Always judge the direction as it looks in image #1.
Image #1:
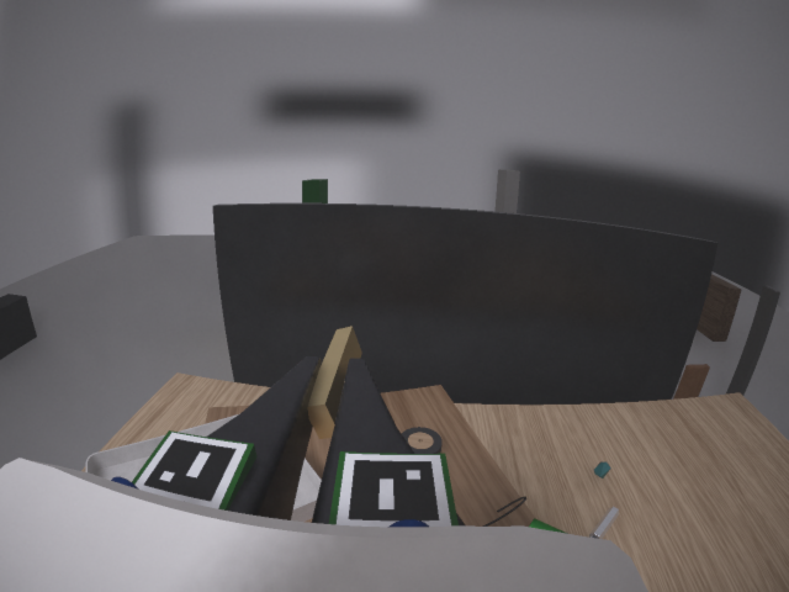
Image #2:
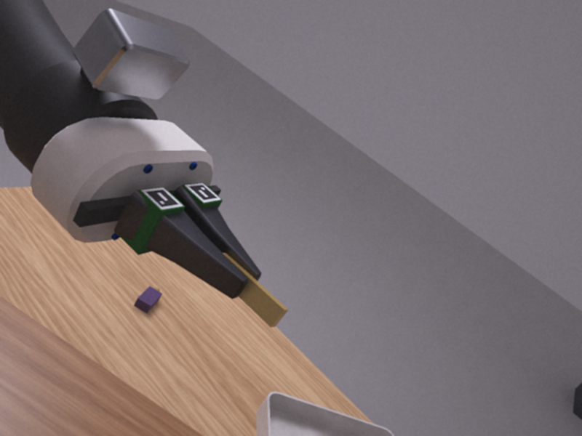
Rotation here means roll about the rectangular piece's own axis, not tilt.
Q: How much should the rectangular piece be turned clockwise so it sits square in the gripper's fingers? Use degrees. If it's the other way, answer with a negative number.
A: 18
